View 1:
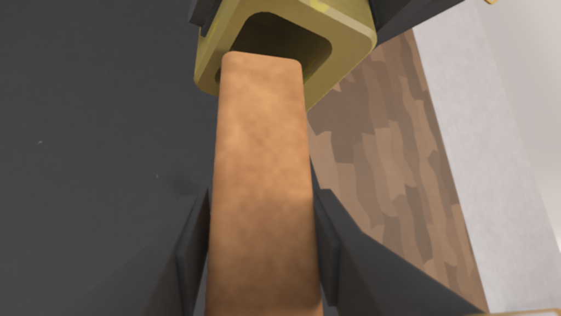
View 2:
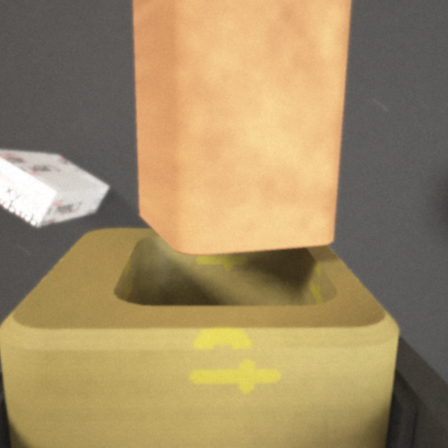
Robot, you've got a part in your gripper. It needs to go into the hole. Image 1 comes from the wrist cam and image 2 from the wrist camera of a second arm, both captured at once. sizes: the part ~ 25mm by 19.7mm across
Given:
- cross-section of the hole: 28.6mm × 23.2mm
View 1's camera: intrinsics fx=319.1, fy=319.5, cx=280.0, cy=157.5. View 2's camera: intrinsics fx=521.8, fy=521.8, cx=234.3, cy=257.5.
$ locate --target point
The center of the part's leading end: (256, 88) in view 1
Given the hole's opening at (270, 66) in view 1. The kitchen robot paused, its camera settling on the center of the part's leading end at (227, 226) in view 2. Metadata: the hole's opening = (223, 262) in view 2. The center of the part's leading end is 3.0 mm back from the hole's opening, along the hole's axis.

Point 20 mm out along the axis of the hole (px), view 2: (225, 90)
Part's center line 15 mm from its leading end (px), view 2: (229, 109)
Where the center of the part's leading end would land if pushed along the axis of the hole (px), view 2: (227, 248)
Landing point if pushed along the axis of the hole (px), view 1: (256, 80)
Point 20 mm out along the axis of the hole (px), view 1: (272, 130)
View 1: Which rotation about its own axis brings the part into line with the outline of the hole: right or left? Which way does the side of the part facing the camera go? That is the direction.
Right
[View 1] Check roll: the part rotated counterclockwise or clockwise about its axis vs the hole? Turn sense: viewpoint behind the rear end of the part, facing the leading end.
Counterclockwise
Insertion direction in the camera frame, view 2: [-0.02, 0.96, 0.28]
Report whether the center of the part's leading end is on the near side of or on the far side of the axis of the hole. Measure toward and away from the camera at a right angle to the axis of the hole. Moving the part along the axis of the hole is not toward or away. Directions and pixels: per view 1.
Far side
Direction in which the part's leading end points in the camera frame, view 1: [-0.03, -0.88, 0.47]
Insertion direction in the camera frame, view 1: [-0.03, -0.88, 0.47]
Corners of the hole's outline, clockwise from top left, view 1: (254, 4), (340, 45), (281, 107), (209, 84)
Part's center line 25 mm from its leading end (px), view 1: (256, 172)
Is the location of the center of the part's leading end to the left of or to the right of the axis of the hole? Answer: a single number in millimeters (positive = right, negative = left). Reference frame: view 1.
-4
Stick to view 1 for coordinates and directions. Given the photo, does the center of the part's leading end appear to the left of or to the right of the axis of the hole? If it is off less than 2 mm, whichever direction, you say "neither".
Left
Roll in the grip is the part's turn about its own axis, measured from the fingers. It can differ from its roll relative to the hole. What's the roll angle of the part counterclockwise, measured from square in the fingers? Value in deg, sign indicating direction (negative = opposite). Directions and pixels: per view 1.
-9.6
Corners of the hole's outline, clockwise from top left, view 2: (140, 234), (297, 235), (348, 305), (105, 306)
